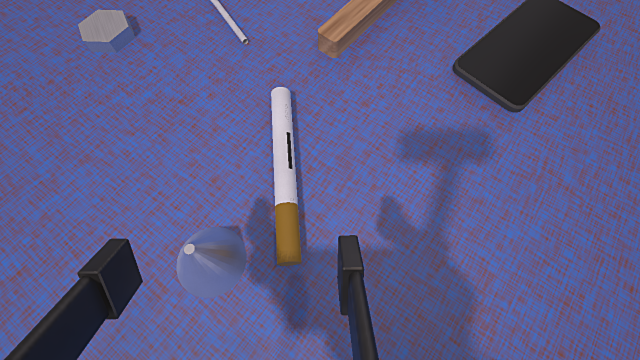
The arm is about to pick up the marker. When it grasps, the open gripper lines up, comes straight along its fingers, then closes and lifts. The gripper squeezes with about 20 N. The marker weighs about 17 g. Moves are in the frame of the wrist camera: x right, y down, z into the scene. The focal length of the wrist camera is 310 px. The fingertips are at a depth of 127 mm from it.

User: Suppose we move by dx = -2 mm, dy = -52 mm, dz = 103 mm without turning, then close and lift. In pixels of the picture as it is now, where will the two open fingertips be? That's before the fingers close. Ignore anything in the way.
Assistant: [215, 154] and [326, 153]

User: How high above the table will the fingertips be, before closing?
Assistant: 14 mm

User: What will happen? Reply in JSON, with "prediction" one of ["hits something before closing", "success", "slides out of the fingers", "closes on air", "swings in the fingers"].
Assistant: {"prediction": "success"}

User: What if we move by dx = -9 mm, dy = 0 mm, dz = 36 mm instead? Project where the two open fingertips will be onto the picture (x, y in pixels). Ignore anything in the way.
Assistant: [160, 243] and [316, 240]
